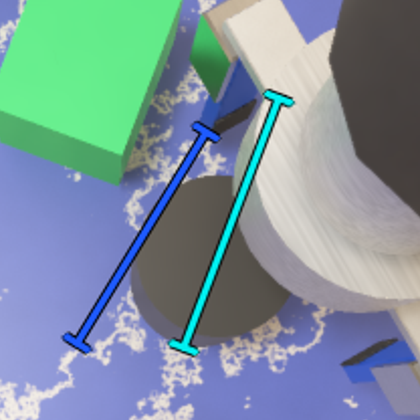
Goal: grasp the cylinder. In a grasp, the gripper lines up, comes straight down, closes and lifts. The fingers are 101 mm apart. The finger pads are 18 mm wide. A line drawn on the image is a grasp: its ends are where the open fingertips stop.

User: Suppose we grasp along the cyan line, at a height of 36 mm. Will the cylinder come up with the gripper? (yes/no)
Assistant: yes
